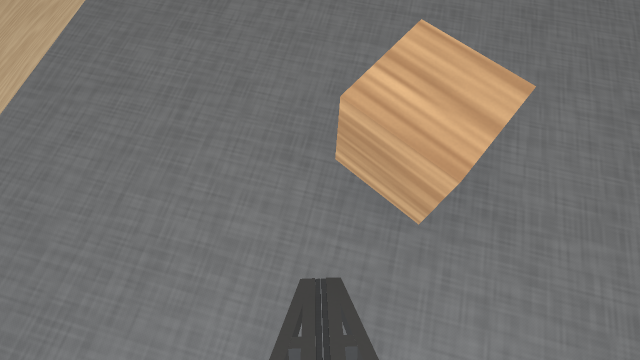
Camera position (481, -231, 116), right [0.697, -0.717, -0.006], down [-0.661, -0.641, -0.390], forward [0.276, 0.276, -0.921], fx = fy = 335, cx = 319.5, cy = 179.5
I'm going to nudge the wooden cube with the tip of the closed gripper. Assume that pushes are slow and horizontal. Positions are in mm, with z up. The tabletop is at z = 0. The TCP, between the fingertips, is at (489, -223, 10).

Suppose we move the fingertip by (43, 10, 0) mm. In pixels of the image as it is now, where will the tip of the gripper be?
(387, 169)

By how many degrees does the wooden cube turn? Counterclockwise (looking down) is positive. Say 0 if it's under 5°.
0
